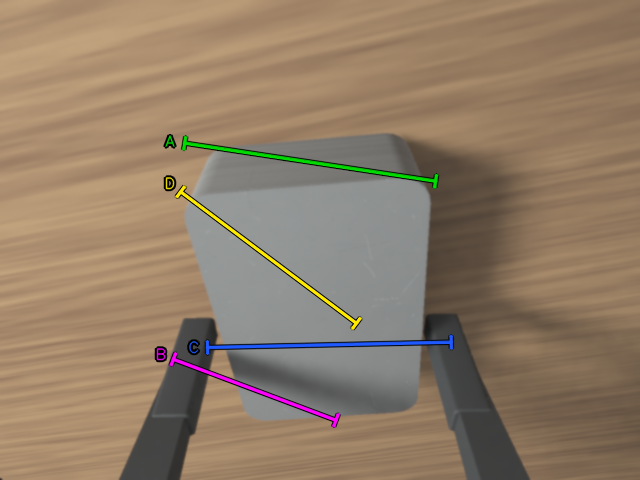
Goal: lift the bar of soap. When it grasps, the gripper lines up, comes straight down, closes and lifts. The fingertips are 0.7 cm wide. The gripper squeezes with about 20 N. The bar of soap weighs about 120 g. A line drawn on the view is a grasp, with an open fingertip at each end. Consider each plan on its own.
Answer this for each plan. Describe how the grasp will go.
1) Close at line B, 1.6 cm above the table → It slips out as the fingers close.
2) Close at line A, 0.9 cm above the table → A finger catches its edge, and pushes it aside.
